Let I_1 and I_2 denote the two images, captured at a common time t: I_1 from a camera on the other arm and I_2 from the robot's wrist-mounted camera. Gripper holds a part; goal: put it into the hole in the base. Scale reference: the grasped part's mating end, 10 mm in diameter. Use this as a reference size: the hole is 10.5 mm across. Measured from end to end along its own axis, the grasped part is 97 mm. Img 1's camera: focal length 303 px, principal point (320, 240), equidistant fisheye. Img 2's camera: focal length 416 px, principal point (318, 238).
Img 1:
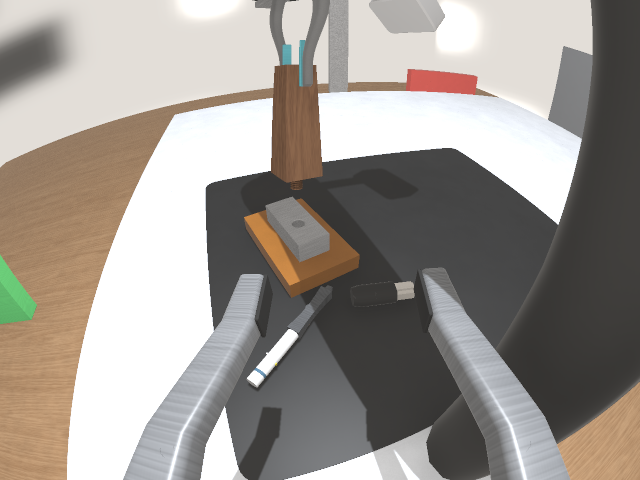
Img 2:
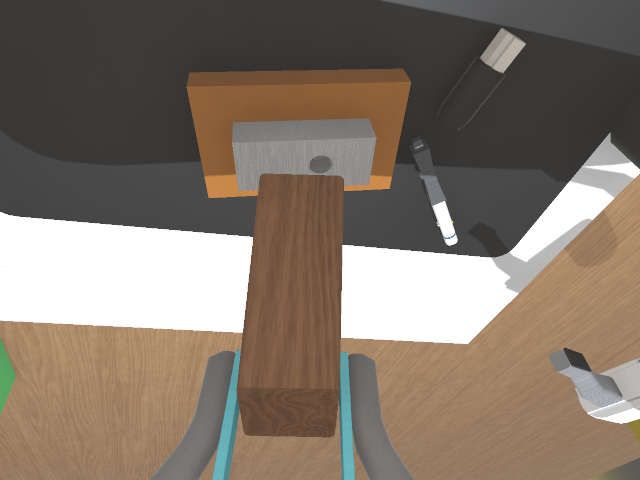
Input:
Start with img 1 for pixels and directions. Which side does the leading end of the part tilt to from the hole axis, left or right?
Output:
left

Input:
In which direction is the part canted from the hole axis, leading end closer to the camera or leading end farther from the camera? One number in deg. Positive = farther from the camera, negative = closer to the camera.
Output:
-9.5

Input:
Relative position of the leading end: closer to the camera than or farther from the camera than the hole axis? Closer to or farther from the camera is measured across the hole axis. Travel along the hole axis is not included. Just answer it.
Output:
farther

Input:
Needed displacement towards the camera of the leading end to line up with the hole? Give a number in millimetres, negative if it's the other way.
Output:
12.7

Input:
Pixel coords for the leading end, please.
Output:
(296, 188)

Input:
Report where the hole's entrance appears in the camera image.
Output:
(298, 223)

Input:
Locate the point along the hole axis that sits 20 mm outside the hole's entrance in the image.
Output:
(296, 202)

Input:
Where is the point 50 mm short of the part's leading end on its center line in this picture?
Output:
(295, 126)

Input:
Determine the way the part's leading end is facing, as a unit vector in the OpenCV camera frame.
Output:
[-0.01, 0.86, 0.50]

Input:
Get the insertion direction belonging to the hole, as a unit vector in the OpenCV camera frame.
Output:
[0.01, 0.77, 0.64]

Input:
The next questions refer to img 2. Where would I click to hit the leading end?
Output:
(302, 192)

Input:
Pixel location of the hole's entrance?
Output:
(320, 165)

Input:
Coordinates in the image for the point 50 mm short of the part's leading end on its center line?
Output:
(297, 276)

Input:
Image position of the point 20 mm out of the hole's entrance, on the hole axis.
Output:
(326, 192)

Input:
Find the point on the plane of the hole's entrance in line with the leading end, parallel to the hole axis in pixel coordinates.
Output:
(297, 156)

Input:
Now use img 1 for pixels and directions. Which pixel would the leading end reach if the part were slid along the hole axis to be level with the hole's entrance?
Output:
(298, 214)

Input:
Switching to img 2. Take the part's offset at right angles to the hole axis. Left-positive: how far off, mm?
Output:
10.1 mm
